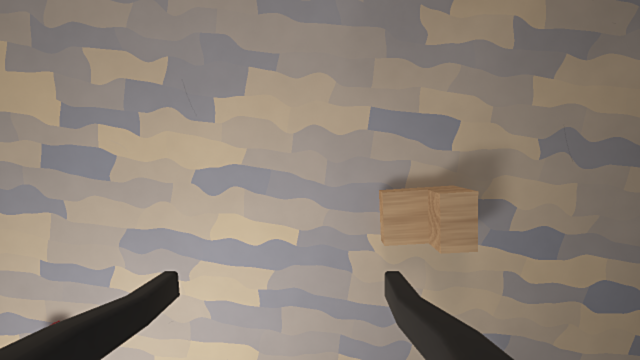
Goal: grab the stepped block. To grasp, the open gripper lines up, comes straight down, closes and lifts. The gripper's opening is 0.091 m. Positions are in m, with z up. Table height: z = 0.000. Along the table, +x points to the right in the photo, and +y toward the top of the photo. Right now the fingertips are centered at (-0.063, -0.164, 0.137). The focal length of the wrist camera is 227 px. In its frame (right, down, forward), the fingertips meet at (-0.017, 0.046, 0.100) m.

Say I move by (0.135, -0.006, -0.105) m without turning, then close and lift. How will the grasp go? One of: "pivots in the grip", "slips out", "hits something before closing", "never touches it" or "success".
success

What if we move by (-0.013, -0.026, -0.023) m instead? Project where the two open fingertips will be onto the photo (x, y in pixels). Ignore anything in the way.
(186, 304) and (349, 305)

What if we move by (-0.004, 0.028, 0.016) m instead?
(134, 235) and (388, 234)

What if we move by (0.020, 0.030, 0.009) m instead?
(209, 224) and (446, 223)

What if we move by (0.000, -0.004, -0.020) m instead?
(203, 271) and (374, 271)
